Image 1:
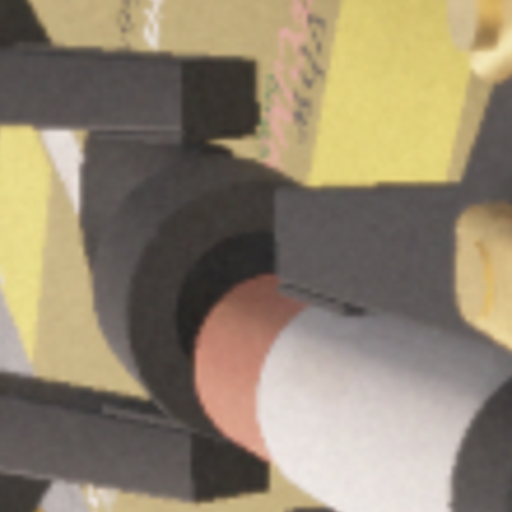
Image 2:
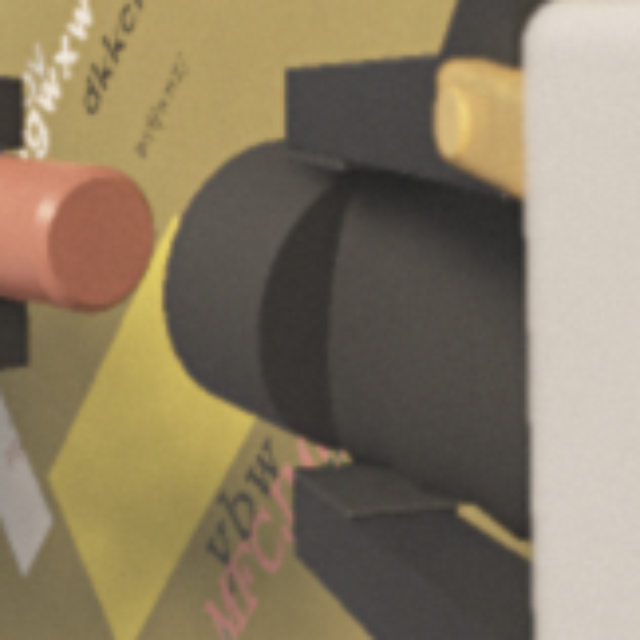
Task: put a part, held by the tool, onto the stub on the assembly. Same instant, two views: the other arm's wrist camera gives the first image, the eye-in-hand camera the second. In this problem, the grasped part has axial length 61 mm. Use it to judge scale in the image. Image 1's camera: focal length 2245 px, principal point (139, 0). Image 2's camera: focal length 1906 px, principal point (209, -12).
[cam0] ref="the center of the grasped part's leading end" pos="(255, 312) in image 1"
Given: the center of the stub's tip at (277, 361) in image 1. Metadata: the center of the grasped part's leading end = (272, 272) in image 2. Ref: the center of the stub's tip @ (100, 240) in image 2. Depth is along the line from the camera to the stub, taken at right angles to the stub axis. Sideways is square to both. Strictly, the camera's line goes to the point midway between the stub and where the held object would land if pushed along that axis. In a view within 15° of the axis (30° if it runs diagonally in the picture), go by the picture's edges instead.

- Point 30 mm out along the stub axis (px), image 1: (189, 322)
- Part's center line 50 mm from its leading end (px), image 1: (135, 212)
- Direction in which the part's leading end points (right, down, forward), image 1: [0.24, 0.10, -0.97]
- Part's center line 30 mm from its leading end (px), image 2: (492, 353)
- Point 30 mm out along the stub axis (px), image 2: (279, 268)
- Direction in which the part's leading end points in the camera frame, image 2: [-0.59, -0.11, 0.80]
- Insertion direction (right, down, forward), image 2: [-0.59, 0.02, 0.80]
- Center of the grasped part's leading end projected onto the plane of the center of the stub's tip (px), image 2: (138, 250)
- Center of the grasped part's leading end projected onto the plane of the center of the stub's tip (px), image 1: (328, 340)
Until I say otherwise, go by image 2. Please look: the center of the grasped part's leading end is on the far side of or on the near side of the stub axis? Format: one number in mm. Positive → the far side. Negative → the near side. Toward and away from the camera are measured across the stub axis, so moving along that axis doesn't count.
5
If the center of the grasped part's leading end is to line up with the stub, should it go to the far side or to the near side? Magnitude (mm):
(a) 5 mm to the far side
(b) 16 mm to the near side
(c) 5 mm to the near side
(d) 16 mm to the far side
c
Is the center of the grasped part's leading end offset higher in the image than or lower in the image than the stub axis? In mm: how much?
0 mm
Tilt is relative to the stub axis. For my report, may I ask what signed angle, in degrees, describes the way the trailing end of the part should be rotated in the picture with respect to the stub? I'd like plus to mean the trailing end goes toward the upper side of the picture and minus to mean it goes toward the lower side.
+7°
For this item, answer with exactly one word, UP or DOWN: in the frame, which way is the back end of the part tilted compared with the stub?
DOWN
